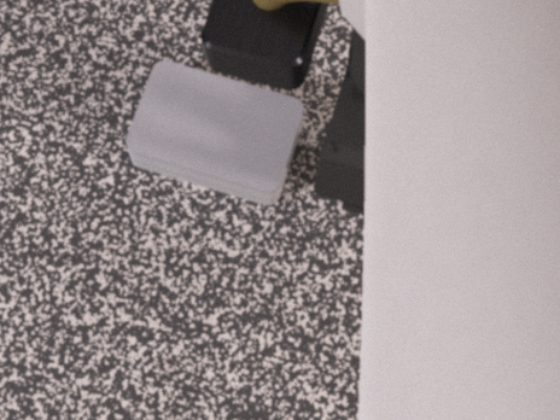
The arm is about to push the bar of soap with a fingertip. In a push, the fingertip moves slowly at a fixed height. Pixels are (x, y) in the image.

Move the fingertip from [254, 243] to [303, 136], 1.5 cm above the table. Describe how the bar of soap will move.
It slides, and turns counterclockwise by about 40° (seen from above).
